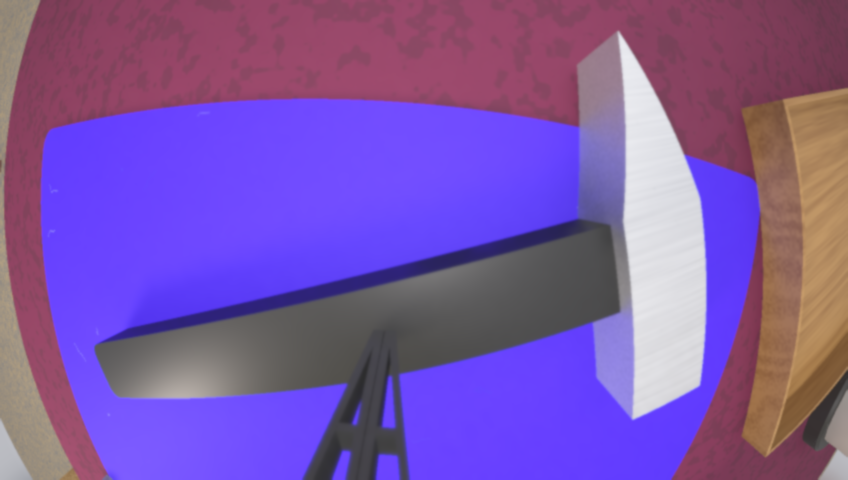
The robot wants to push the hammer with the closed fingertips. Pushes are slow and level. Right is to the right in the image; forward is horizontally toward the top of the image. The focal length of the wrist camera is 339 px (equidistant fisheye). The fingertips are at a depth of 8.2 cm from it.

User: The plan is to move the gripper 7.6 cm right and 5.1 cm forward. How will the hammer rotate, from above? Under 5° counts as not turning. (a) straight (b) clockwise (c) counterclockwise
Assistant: b

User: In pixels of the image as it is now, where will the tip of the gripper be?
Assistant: (668, 143)

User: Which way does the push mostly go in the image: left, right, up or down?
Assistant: right

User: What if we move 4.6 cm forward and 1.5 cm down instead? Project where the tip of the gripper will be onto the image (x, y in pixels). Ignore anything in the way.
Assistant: (389, 155)

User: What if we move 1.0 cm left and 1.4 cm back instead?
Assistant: (348, 382)

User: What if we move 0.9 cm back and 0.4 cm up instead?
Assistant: (384, 377)
